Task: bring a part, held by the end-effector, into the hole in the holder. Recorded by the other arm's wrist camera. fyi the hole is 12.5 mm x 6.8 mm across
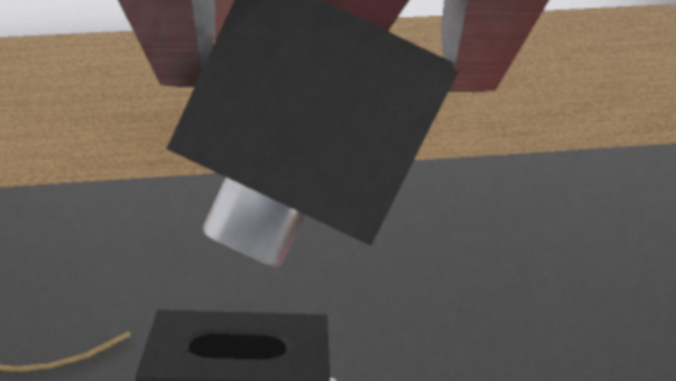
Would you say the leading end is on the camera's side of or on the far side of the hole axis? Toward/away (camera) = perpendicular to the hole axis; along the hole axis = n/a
far side

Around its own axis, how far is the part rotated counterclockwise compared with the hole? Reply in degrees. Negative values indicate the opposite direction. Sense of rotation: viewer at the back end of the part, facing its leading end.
-1

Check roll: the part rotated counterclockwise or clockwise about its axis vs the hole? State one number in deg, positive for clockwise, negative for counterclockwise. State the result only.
1

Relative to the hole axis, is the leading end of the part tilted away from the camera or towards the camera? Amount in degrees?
12° towards

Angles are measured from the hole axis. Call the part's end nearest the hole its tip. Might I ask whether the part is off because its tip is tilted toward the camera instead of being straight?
Yes

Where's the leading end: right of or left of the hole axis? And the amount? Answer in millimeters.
0.5 mm right

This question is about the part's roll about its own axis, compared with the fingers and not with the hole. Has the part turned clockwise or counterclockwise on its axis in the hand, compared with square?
counterclockwise
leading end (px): (240, 248)
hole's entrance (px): (237, 343)
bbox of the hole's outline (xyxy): [188, 330, 285, 357]
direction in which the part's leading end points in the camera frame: [-0.43, 0.89, 0.15]
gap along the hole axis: 11.9 mm
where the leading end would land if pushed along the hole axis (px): (241, 333)
